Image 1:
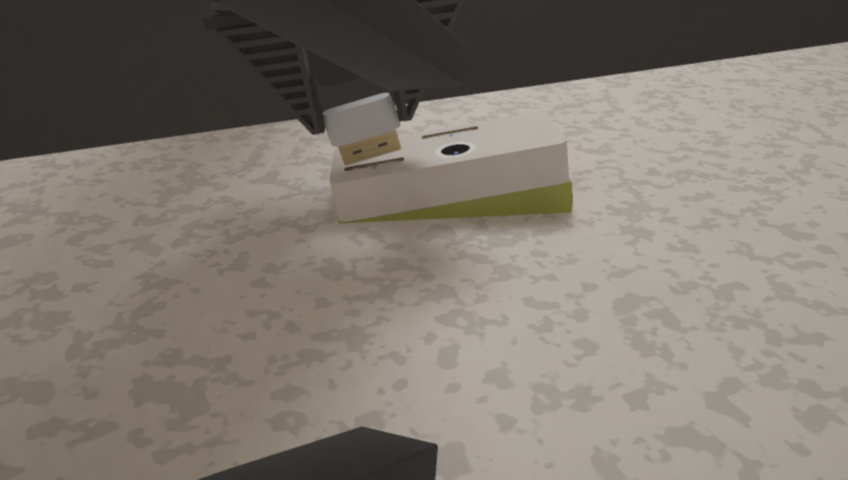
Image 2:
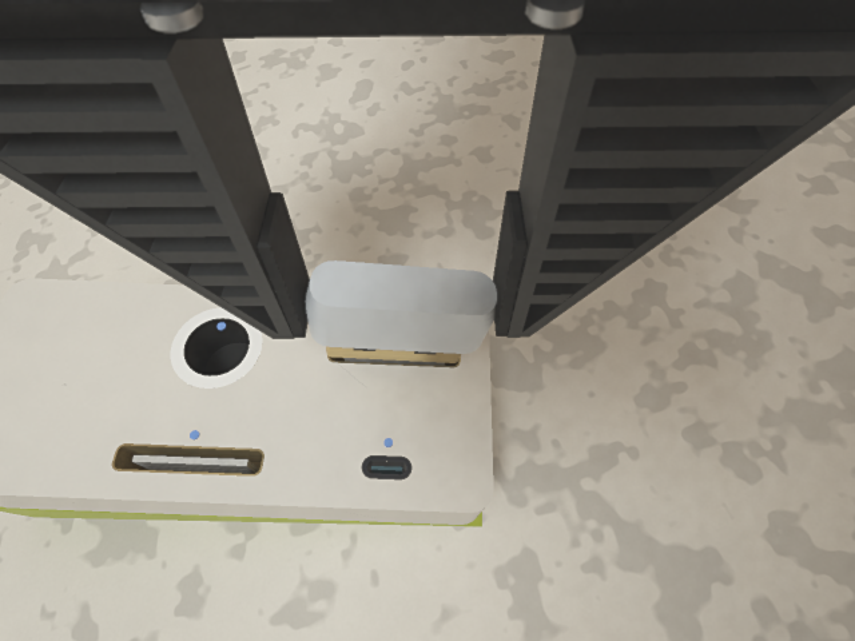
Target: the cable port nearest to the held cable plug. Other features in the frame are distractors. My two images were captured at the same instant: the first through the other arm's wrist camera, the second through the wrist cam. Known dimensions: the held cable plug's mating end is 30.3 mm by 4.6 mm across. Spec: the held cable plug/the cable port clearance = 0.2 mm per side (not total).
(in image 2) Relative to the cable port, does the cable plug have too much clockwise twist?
No.

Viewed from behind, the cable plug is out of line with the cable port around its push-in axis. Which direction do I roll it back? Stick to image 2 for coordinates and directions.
Clockwise

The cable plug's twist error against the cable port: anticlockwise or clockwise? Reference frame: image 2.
The twist error is anticlockwise.

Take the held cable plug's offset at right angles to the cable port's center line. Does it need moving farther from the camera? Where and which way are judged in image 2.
Yes.

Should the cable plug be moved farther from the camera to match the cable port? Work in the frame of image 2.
Yes

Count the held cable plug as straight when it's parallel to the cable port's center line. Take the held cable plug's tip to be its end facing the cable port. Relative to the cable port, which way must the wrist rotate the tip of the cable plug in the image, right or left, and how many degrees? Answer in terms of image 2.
Right, 6 degrees

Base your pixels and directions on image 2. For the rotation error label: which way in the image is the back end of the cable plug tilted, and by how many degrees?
Right, 6°
